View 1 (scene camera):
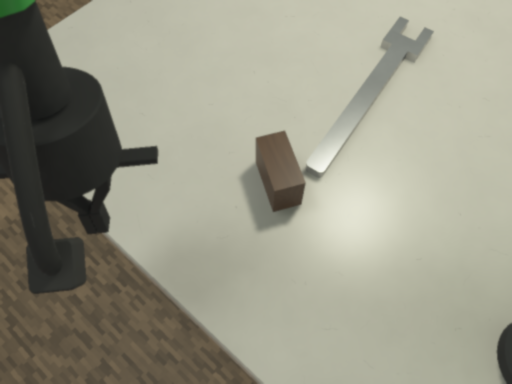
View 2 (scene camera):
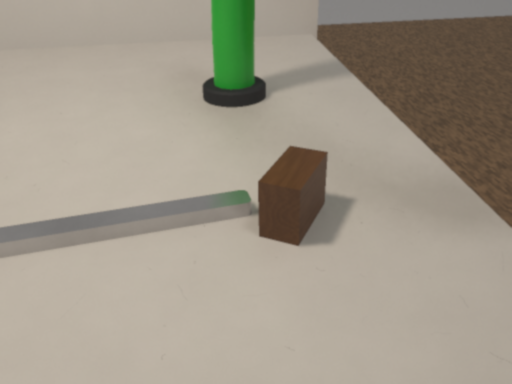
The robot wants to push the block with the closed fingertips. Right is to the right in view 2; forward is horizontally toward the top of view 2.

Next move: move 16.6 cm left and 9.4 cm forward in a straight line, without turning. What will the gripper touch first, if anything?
Nothing
